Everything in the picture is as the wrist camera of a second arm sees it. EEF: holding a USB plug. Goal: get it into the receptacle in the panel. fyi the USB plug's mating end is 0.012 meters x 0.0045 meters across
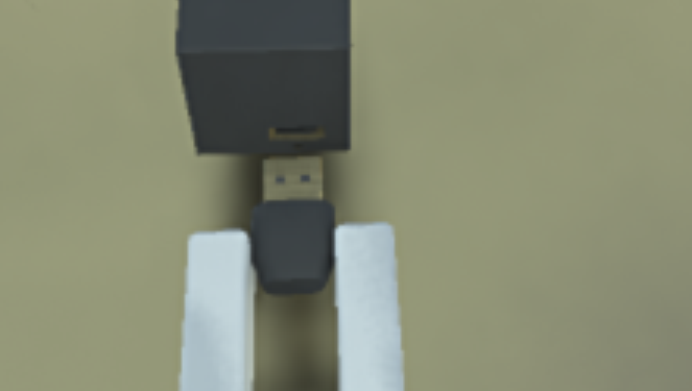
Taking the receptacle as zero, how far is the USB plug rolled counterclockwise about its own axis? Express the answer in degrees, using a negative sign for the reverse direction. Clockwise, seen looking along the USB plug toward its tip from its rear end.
2
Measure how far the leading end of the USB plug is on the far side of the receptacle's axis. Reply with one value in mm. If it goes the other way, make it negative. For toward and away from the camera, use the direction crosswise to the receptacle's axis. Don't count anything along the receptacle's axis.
0
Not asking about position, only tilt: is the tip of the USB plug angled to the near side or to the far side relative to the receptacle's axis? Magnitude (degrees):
2° to the far side
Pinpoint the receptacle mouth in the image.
(296, 133)
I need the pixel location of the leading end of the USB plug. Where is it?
(292, 162)
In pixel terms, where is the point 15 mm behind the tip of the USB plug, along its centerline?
(293, 222)
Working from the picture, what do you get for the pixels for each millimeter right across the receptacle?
4.5
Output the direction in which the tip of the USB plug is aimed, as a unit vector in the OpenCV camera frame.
[-0.08, -0.78, 0.62]
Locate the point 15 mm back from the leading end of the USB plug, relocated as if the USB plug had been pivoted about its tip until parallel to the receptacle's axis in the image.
(293, 223)
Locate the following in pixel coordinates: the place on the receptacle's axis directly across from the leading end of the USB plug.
(297, 162)
